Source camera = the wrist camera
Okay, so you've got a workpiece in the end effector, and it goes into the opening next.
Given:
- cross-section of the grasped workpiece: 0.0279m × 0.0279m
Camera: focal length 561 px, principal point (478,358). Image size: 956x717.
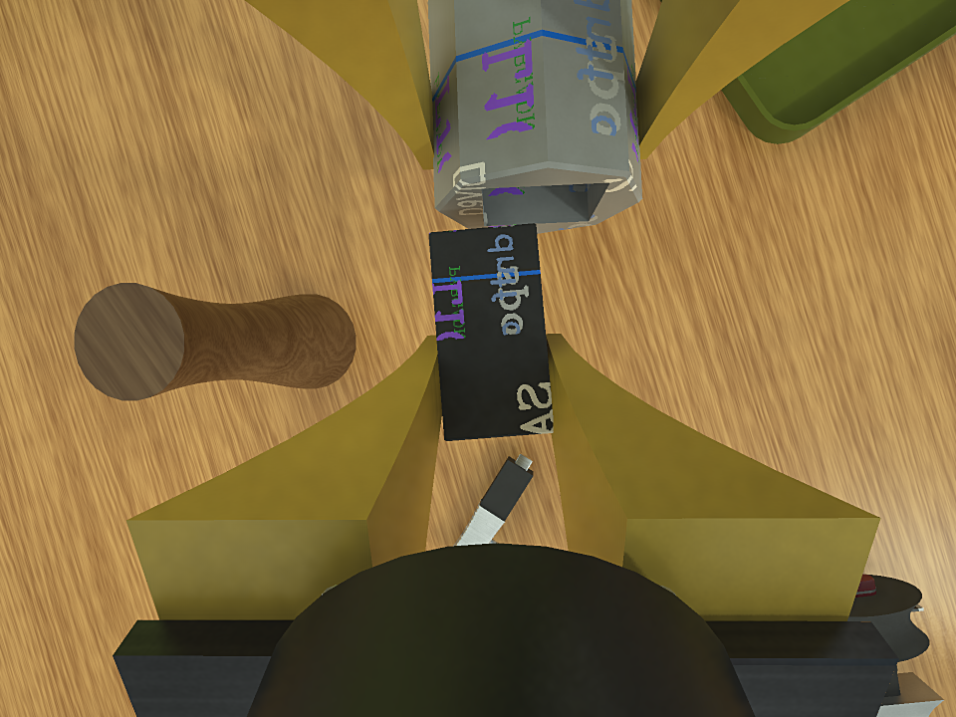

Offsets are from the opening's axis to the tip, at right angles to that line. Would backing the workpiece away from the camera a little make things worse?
No
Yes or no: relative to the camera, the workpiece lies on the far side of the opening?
No
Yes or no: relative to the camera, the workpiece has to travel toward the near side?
No
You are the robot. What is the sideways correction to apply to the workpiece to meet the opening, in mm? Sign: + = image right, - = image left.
+16.7 mm
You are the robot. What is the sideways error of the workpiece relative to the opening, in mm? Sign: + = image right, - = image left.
-16.7 mm
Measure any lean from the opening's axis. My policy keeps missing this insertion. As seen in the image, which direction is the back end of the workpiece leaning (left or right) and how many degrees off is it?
Right, 2 degrees
